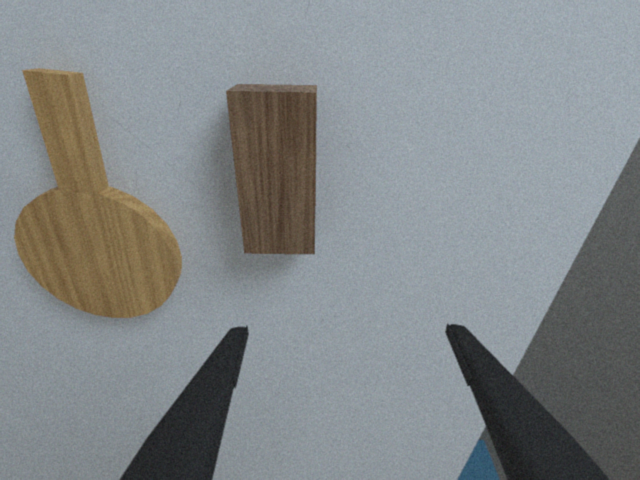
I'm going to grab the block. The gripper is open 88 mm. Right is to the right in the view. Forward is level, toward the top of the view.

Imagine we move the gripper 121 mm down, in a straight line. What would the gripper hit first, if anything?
The block
